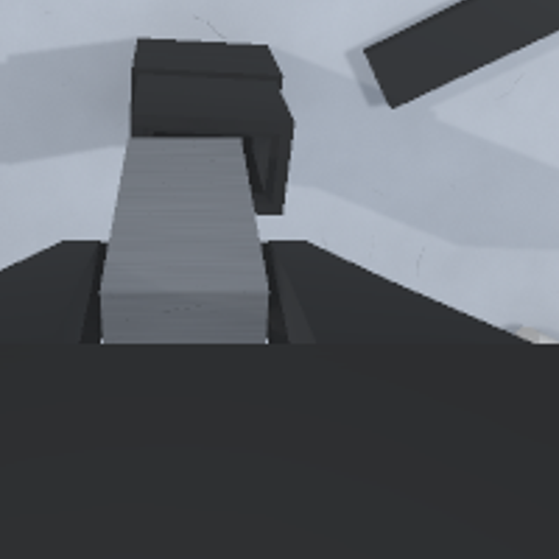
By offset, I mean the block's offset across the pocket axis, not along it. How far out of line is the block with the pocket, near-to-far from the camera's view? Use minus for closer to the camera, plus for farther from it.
-9.8 mm
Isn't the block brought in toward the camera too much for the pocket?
Yes
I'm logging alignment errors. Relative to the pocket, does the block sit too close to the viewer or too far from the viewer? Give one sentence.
It sits too close to the viewer.
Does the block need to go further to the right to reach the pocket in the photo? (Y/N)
Y
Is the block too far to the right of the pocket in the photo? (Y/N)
N
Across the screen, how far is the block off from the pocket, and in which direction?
6.3 mm to the left
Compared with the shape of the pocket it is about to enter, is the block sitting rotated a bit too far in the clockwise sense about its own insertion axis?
No
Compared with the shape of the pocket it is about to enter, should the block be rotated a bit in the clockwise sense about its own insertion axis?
Yes
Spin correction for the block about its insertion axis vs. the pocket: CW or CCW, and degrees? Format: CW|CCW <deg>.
CW 3.5
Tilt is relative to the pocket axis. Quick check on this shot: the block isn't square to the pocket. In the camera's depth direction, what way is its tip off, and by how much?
Toward the camera, 1.8°
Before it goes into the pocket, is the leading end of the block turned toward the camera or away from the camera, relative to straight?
toward
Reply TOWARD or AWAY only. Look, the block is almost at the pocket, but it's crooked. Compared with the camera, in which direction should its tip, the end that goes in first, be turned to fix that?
AWAY
